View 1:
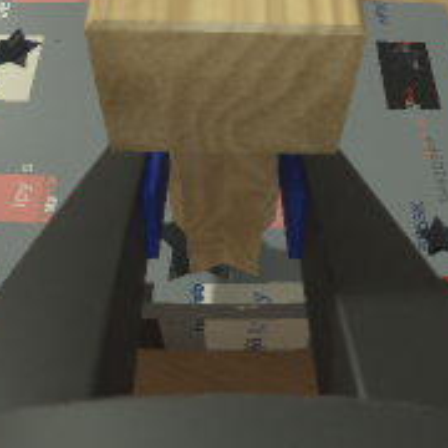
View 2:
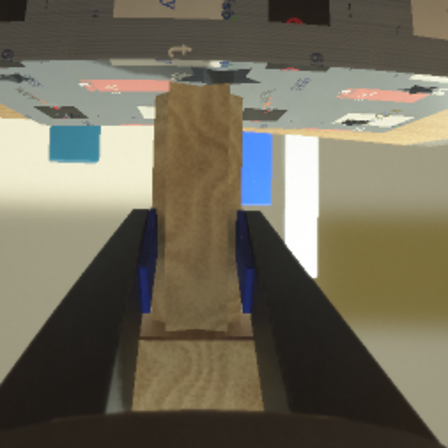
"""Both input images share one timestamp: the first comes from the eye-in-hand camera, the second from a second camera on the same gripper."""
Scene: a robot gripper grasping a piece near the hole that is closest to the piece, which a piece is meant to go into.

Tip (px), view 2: x=199, y=92
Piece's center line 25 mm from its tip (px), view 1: x=223, y=192

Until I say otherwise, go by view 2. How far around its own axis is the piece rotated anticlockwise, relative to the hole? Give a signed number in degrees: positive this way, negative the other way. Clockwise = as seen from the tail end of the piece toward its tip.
0
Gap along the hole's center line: 5.4 mm
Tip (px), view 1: x=223, y=235

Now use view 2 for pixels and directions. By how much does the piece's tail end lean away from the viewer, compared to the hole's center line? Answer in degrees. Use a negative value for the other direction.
-2
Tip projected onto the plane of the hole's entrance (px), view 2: x=199, y=76
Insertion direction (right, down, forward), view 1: [-0.11, 0.65, 0.75]
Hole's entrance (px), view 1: x=201, y=241

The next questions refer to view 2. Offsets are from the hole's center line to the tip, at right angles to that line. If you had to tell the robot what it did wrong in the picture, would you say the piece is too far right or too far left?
I'd say it's too far left.
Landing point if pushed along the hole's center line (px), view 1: x=223, y=243
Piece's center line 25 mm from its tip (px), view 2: x=197, y=169
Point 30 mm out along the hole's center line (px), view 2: x=217, y=168
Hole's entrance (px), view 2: x=219, y=78

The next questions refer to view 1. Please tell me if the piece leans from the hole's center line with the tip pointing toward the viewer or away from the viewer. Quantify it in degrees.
2° away

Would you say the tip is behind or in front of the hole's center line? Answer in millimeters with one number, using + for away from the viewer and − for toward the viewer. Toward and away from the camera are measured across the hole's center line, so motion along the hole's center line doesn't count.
-1.0
